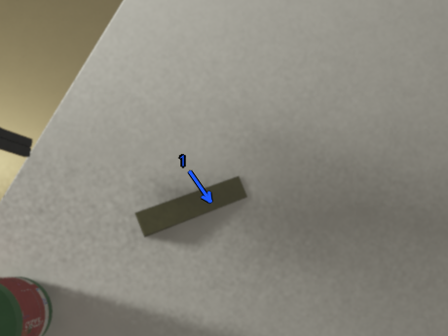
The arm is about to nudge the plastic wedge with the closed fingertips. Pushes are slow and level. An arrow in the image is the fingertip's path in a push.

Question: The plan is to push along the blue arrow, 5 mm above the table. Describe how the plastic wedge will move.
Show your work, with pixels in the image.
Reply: The push goes from [190, 172] to [210, 201].
In the image, it goes mostly down.
The center of mass is at [178, 210].
The push's line passes right of the center of mass.
Pushing down, right of the center of mass, turns it clockwise.
Answer: It slides, and turns clockwise by about 20° (seen from above).
